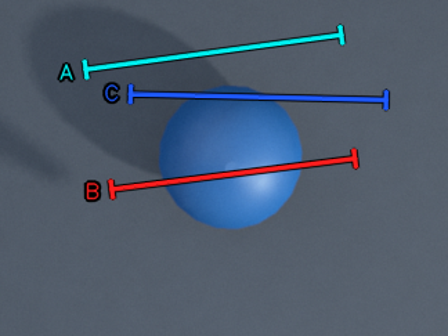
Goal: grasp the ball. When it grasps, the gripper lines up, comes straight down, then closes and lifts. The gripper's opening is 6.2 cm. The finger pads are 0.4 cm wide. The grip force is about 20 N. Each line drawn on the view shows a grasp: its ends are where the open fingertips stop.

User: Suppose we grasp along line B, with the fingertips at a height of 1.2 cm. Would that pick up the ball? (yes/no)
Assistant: yes
